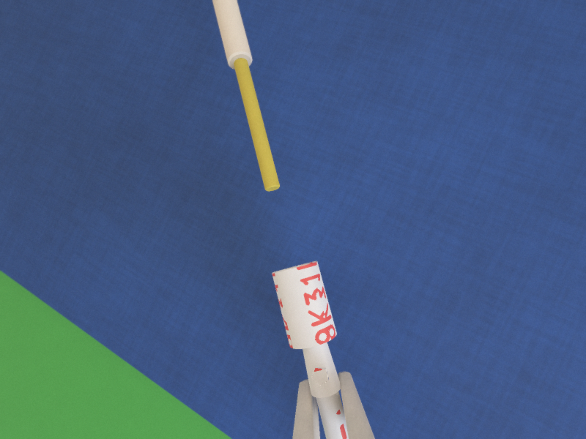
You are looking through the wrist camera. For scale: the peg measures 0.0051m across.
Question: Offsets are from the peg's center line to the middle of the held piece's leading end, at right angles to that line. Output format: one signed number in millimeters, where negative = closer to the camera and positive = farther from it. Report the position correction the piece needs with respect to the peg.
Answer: -2.5

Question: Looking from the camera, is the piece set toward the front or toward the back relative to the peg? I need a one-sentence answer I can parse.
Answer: It is set toward the back.
